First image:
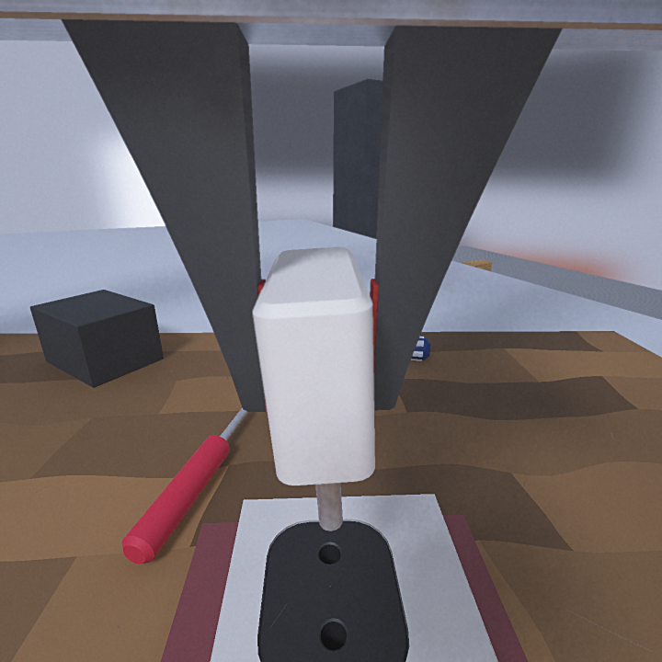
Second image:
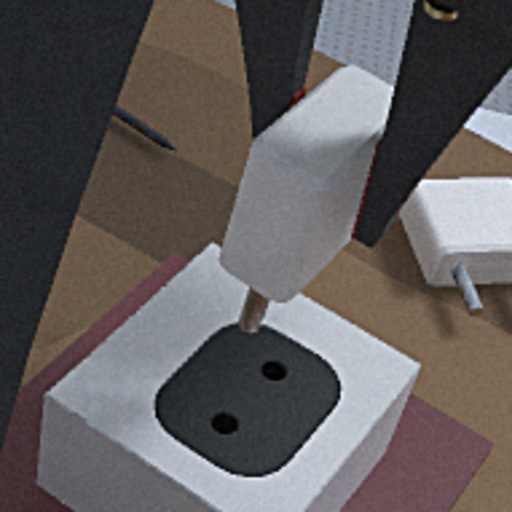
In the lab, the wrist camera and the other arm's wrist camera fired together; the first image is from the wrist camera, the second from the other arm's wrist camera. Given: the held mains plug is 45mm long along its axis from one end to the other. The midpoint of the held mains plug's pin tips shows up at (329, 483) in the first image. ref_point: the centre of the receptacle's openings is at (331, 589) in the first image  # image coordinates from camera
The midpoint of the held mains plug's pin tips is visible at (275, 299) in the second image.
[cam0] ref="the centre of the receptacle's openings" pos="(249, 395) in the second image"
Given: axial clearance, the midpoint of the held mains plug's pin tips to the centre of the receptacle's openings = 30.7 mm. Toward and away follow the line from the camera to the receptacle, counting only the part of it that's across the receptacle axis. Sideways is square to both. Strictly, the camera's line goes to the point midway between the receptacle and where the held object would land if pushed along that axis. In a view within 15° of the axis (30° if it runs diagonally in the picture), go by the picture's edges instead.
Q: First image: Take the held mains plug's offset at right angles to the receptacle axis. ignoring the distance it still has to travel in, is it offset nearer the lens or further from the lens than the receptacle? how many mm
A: further from the lens, 1.2 mm

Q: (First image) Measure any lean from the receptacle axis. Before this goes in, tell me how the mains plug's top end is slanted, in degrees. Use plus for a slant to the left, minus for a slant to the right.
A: +4°

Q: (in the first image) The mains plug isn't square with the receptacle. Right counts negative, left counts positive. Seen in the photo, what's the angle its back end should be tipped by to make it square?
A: -4°

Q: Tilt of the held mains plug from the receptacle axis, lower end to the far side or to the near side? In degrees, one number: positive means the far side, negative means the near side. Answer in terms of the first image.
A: 1

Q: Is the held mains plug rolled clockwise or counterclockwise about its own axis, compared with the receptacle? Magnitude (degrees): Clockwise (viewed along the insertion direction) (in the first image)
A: Clockwise, 1 degree

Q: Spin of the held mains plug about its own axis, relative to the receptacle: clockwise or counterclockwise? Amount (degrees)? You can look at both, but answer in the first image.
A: Clockwise, 1 degree
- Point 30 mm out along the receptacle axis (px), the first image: (332, 490)
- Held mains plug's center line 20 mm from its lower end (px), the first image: (323, 402)
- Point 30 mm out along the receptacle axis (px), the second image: (276, 297)
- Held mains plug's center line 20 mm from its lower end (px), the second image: (301, 225)
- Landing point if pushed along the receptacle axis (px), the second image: (248, 400)
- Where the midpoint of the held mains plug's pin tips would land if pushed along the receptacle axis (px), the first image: (329, 584)
